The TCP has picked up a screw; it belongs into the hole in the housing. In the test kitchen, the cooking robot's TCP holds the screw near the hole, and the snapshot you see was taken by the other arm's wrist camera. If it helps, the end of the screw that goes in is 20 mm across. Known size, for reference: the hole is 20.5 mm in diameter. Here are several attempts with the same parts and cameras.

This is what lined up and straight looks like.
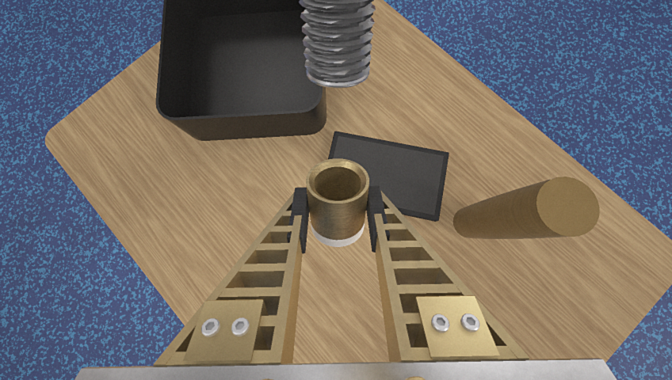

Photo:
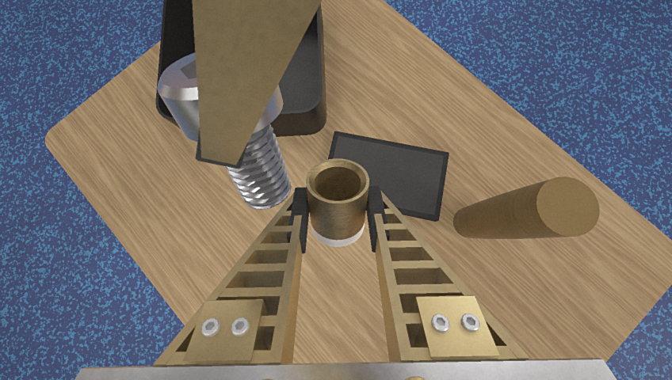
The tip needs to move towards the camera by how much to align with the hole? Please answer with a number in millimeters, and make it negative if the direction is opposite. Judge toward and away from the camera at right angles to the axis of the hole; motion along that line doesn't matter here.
-4.5
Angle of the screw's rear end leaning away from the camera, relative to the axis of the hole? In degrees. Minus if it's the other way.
2
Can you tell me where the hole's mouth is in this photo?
[337, 179]
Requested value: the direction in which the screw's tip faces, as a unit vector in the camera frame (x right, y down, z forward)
[0.12, 0.68, 0.72]
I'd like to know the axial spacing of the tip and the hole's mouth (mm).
2.4 mm

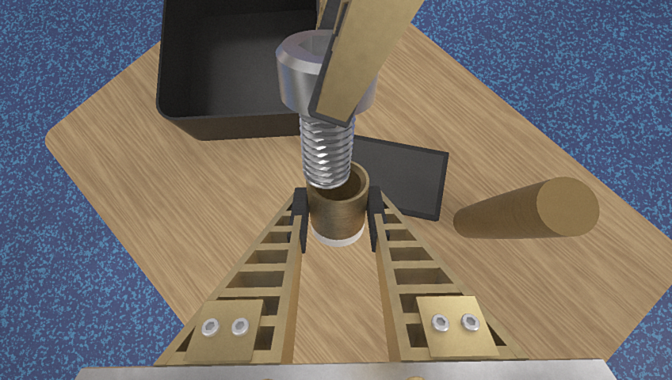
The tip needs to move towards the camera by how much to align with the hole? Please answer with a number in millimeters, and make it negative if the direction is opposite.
0.6
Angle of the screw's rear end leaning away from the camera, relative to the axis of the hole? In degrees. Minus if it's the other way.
1
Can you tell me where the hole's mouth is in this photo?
[337, 179]
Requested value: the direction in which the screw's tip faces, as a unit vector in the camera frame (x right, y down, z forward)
[-0.04, 0.69, 0.72]
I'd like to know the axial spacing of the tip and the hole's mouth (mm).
3.1 mm

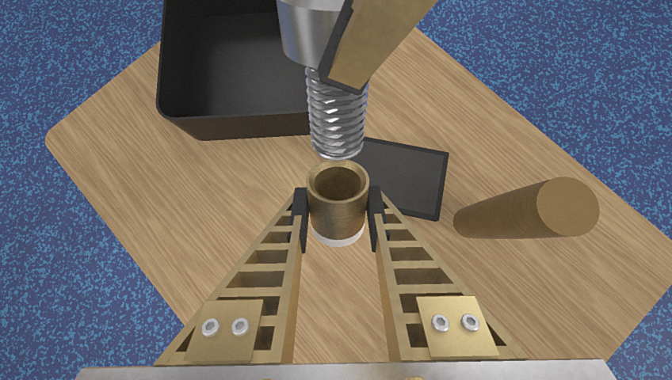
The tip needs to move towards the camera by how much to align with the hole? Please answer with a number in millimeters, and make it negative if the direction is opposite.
0.0
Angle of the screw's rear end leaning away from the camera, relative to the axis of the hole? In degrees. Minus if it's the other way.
-1
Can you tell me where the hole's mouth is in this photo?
[337, 179]
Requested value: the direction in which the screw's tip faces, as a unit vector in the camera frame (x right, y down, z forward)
[0.00, 0.67, 0.75]
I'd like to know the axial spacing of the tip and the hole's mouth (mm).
18.6 mm

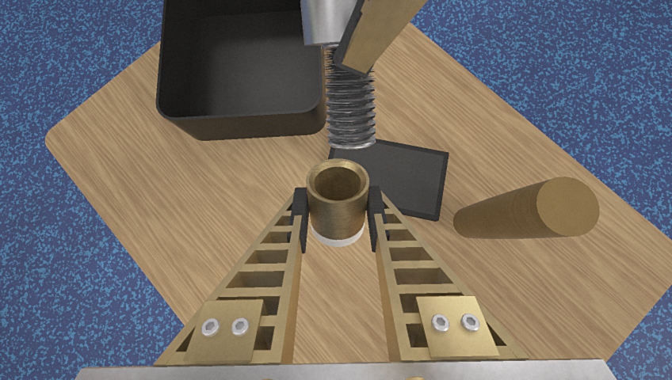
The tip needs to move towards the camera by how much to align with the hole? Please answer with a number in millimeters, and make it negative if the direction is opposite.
6.9
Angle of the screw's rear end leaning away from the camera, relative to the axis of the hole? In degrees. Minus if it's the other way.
21
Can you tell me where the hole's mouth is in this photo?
[337, 179]
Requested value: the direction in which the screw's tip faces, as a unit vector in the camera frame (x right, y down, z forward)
[0.05, 0.90, 0.43]
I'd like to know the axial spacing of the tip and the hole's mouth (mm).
14.4 mm

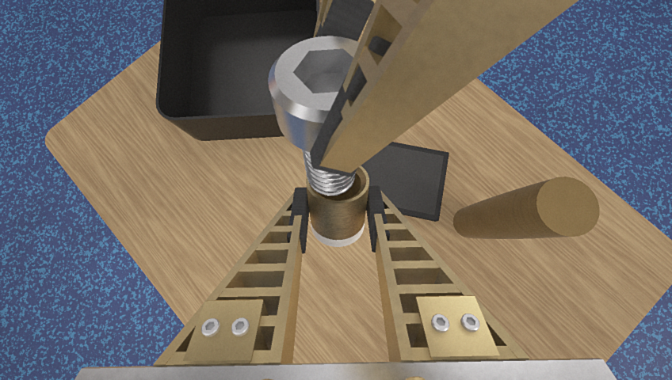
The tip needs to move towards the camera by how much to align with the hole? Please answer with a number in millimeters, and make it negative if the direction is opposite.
-2.5
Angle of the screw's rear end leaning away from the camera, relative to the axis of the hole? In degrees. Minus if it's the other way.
-15
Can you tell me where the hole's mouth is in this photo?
[337, 179]
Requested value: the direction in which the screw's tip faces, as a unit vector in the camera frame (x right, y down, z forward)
[-0.01, 0.47, 0.88]
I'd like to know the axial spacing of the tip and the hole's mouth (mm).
4.9 mm

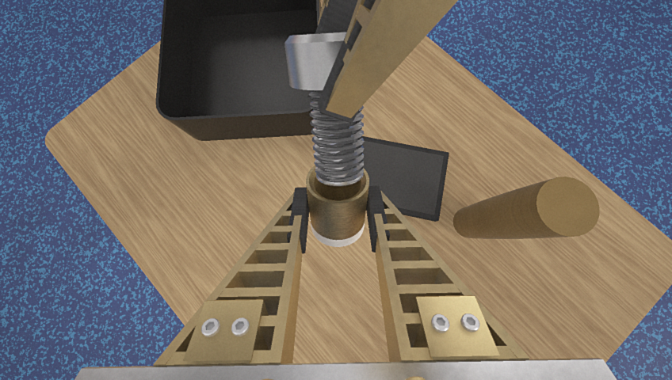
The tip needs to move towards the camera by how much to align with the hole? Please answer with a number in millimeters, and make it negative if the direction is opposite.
-2.7
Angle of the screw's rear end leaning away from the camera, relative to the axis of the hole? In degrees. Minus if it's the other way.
18
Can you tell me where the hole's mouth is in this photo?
[337, 179]
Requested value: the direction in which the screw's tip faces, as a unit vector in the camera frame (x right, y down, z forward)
[0.05, 0.87, 0.49]
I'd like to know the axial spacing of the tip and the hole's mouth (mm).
5.0 mm

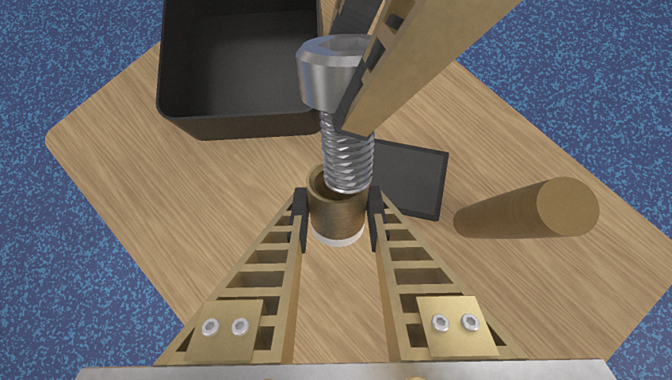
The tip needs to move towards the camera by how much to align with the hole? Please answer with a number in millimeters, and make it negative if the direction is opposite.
-3.0
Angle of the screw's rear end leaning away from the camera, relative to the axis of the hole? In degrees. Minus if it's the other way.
7
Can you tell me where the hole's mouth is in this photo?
[337, 179]
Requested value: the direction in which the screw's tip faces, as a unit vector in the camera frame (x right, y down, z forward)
[0.03, 0.77, 0.64]
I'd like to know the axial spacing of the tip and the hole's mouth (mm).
3.0 mm
